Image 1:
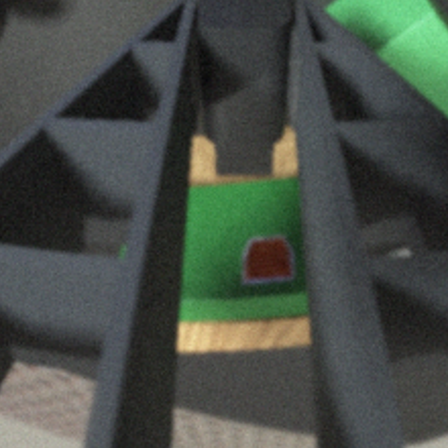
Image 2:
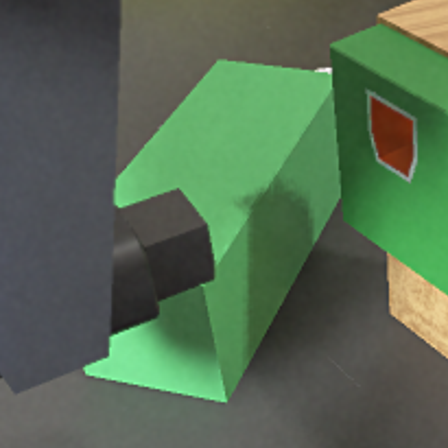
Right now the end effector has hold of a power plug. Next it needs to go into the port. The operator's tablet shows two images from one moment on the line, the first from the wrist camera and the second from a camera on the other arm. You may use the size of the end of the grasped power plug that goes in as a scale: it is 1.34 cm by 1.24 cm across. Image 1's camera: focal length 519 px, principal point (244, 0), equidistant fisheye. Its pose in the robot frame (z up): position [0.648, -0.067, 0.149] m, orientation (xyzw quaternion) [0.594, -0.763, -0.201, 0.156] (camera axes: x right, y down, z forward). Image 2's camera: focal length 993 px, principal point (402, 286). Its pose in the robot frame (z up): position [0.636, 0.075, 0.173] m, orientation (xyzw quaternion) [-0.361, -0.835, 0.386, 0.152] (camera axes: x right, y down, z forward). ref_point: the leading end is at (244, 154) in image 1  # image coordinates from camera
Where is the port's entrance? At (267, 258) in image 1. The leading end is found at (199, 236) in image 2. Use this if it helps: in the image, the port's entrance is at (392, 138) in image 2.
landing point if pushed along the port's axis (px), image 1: (267, 255)
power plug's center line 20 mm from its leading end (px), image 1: (244, 87)
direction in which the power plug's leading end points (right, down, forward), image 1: [0.00, 0.87, 0.50]
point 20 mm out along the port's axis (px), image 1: (258, 219)
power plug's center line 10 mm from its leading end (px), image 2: (145, 256)
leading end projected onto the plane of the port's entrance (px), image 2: (392, 142)

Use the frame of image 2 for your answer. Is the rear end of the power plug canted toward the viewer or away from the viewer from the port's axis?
away

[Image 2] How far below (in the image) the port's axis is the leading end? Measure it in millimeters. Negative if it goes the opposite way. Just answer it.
0.8

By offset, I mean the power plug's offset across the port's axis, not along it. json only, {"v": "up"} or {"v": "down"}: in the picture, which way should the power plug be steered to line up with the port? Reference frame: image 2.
{"v": "up"}
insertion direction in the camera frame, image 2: [0.76, -0.44, 0.48]

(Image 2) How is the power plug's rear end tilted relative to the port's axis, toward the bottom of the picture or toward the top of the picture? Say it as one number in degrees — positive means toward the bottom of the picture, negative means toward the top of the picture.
-6

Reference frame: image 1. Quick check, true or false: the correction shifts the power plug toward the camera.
True

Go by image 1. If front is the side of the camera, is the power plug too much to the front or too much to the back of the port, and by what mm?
Too much to the back, 1.0 mm.
